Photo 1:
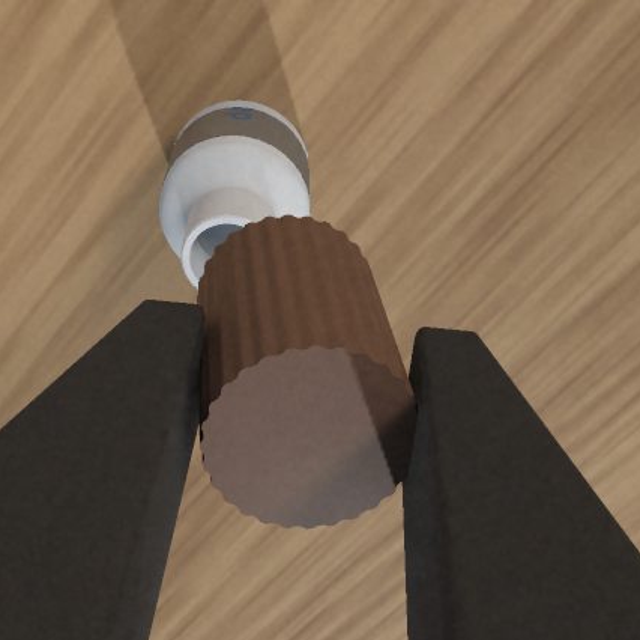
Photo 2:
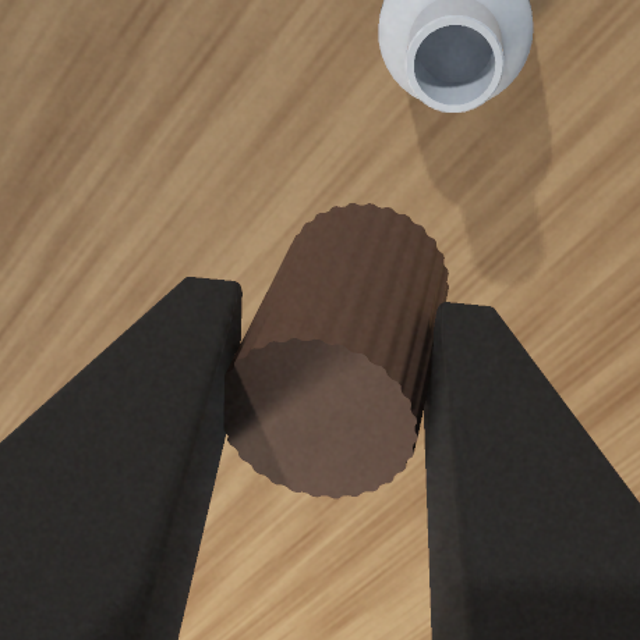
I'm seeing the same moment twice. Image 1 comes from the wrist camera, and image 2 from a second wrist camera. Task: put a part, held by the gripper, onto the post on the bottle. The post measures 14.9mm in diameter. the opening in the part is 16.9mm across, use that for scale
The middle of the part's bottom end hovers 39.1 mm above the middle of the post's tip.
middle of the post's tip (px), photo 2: (454, 66)
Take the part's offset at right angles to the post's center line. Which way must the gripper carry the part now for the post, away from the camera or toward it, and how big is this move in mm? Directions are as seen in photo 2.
Toward the camera, 15.3 mm.
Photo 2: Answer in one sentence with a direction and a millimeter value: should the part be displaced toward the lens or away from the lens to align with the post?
It should be displaced 15.3 mm toward the lens.
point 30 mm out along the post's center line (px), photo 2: (452, 141)
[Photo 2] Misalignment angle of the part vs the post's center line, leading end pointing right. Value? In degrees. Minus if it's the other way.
5
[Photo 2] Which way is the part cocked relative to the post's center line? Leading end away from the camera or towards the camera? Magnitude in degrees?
1° towards
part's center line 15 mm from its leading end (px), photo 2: (343, 344)
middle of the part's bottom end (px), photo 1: (286, 296)
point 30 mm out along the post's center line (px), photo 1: (215, 363)
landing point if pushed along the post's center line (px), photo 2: (387, 155)
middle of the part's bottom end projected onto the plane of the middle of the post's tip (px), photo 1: (289, 170)
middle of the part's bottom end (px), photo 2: (367, 277)
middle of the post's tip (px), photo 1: (228, 259)
